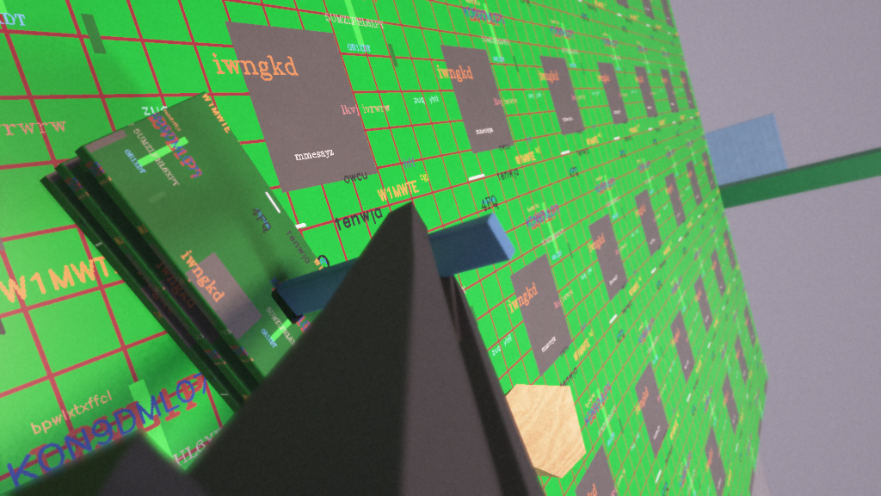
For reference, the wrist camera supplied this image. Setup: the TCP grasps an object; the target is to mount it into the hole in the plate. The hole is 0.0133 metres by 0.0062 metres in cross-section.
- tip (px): (290, 298)
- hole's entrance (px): (287, 304)
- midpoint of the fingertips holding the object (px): (428, 251)
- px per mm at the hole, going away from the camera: 2.6
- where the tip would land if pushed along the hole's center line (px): (289, 298)
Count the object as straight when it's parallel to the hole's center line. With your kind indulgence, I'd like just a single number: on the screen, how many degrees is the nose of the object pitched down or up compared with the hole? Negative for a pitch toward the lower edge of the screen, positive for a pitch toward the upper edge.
-3°
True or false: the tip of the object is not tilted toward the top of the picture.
True
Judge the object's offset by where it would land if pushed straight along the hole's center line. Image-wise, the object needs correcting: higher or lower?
Lower
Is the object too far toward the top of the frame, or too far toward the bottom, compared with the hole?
Too far toward the top
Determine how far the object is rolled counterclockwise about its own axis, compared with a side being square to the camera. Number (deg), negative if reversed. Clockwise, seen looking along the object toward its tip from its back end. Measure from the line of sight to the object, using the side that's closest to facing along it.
26
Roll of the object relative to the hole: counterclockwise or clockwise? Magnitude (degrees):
counterclockwise, 2°
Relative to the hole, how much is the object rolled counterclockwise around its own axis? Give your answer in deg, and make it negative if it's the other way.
2
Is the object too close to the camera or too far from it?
Too far
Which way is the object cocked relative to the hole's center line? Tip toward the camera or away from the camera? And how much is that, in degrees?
toward, 1°
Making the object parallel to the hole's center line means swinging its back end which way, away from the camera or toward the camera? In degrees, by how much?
toward, 1°
